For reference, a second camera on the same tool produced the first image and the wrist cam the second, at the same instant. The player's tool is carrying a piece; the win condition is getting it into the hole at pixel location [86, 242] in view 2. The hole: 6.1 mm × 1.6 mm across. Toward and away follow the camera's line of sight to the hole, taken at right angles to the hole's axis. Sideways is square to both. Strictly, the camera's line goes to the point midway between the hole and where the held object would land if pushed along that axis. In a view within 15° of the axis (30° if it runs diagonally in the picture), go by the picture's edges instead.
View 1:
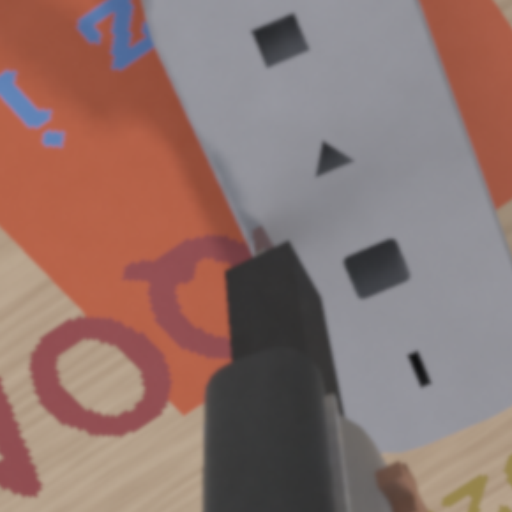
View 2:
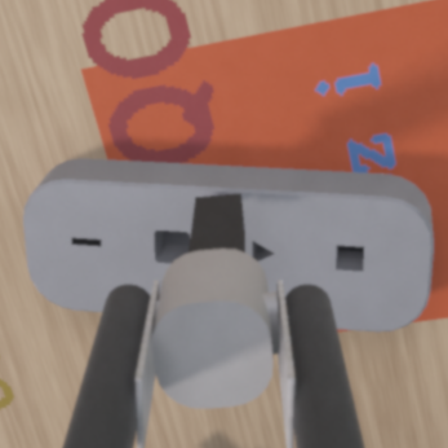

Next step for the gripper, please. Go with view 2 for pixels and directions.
Swing the piece's tail end 5 degrees left and 7 degrees away from the camera, pivoting on its tip. Twist it 6 degrees clockwise, as seen from its tail end. Move the piece 19.9 mm left and 21.8 mm away from the camera. Then slide it straight in.
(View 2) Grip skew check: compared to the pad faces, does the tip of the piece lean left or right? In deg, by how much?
right, 1 degree
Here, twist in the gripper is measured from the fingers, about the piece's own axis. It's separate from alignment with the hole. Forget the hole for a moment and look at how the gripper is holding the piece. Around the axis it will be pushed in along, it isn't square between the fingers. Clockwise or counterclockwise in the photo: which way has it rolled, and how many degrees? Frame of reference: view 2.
counterclockwise, 5 degrees
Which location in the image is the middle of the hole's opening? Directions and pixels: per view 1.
[419, 369]
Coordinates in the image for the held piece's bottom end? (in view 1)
[267, 245]
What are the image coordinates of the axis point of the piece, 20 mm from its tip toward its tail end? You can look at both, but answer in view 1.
[281, 342]
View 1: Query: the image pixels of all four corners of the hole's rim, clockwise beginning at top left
[406, 354], [418, 350], [432, 383], [420, 388]
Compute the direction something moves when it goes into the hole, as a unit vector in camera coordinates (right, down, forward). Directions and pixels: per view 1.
[-0.16, -0.38, 0.91]
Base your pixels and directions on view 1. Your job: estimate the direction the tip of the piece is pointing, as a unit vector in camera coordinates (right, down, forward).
[-0.05, -0.30, 0.95]
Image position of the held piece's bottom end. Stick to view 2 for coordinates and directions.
[221, 200]
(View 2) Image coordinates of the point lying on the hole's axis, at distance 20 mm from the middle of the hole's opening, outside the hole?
[56, 290]
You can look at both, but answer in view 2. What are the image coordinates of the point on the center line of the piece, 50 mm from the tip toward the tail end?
[214, 318]
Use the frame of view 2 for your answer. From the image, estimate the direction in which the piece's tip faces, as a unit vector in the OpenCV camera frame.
[0.01, -0.33, 0.94]
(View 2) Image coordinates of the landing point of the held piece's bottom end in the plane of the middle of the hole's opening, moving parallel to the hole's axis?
[221, 199]
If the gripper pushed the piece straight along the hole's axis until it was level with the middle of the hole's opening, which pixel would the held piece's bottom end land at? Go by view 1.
[266, 243]
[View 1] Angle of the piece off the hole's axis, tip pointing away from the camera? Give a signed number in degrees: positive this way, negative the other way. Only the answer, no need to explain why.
+7
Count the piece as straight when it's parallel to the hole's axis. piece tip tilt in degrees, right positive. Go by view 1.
4
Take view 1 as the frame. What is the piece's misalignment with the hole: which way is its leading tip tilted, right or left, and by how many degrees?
Right, 4 degrees
